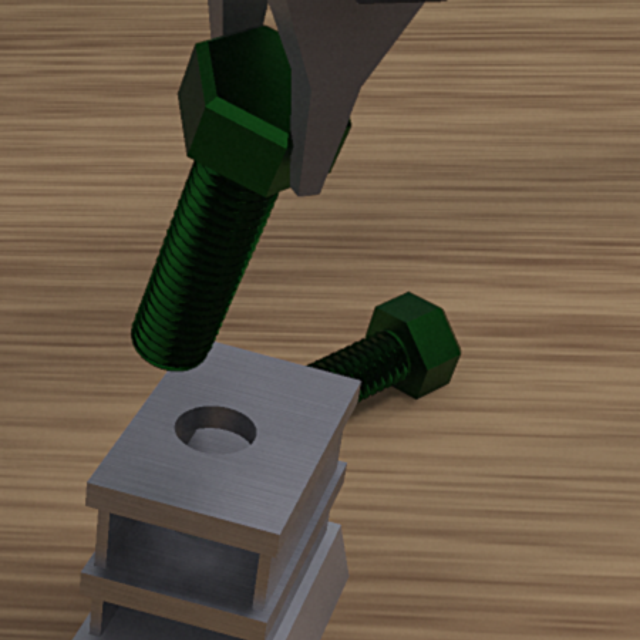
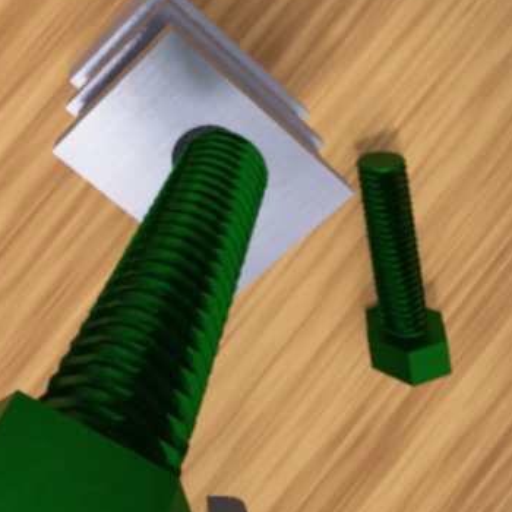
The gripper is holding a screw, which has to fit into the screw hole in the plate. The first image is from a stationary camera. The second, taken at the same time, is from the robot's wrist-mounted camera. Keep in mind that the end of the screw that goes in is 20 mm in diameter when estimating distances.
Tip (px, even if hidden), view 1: [169, 341]
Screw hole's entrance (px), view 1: [215, 429]
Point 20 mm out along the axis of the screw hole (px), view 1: [223, 366]
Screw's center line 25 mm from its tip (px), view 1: [195, 277]
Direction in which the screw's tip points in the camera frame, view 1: [-0.42, 0.59, 0.69]
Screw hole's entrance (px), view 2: [208, 158]
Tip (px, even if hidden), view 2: [224, 167]
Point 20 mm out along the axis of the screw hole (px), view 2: [216, 199]
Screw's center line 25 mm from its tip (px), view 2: [194, 237]
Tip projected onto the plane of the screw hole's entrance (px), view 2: [210, 109]
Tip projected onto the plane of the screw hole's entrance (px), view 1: [160, 439]

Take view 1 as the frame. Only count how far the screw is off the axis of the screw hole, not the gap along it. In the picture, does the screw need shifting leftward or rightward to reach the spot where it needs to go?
It needs shifting rightward.

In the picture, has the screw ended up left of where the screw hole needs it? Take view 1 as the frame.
Yes

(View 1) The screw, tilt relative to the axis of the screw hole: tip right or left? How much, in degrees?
11° left

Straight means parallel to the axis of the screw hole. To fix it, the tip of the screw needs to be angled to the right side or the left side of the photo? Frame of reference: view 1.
It needs to be angled to the right side.

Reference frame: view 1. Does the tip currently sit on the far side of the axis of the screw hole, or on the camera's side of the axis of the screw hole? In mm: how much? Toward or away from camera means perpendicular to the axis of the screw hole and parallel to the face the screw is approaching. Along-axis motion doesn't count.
6.3 mm to the camera's side

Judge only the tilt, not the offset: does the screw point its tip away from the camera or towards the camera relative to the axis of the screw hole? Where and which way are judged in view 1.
Away

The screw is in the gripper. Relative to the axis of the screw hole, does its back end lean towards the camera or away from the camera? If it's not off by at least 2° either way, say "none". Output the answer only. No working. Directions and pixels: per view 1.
Towards
